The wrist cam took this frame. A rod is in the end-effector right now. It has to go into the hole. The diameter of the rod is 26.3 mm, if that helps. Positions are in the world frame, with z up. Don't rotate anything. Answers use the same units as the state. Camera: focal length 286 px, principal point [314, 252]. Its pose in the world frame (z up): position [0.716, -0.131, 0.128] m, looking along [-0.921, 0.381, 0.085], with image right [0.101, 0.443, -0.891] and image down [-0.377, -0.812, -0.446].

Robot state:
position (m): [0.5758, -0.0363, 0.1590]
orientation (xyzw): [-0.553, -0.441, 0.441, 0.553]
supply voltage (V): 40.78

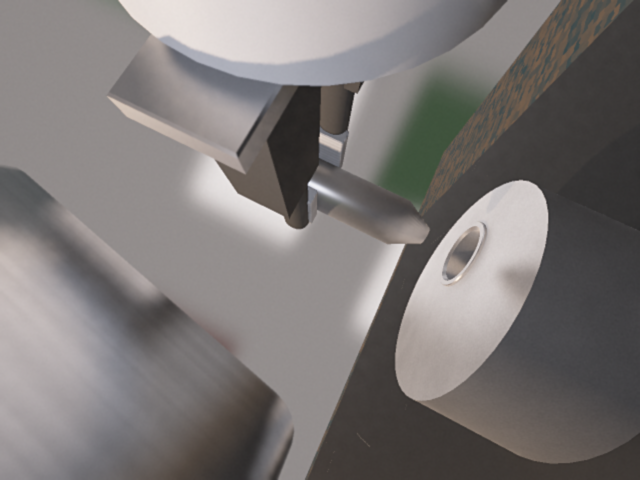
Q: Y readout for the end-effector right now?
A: -0.0363
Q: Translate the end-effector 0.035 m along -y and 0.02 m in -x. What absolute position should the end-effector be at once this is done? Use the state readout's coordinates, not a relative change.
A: [0.5558, -0.0713, 0.1590]
